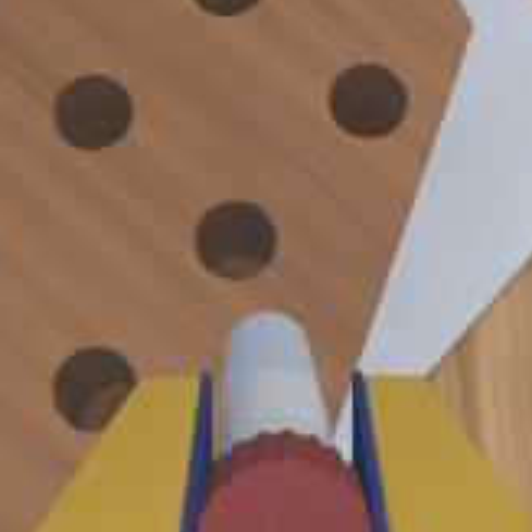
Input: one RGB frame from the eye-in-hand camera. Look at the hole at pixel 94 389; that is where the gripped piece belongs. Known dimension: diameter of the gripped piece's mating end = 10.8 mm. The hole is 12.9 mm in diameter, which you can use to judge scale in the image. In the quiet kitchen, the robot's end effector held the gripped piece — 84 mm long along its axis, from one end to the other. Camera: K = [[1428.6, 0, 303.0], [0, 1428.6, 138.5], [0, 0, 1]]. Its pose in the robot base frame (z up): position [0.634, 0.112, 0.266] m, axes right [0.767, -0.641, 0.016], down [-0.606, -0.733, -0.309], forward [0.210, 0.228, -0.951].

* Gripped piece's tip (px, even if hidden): x=267, y=351
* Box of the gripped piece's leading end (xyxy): [230, 315, 304, 388]
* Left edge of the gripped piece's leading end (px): x=230, y=351
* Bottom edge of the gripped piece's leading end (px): x=266, y=388
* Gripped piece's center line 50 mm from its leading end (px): x=275, y=440
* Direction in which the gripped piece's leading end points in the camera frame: [-0.04, -0.02, 1.00]
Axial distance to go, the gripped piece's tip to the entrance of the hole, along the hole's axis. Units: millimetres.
Hard to tell when looking along the axis: probably 19 to 43 mm. A look from the side would help.
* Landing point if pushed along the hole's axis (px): x=268, y=385
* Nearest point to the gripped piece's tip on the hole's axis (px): x=66, y=356
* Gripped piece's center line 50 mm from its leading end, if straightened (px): x=263, y=266
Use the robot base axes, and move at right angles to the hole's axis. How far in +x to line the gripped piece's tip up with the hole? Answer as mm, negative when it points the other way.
-20.6
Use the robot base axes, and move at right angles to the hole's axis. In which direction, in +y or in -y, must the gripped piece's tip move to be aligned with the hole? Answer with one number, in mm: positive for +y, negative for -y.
16.4
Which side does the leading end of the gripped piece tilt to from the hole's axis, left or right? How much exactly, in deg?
Left, 1 degree
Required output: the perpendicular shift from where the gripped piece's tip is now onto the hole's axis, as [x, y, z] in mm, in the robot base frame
[-20.6, 16.4, 0.0]
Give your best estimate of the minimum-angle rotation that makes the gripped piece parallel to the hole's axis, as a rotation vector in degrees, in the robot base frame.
[-16, 11, 0]
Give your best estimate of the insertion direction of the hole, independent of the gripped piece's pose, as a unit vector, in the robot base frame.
[0.00, 0.00, -1.00]
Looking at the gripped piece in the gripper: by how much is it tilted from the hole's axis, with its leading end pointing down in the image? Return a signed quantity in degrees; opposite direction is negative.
-19
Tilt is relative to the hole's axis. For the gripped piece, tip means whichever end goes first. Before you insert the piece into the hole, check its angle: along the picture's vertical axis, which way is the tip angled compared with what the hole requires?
Up
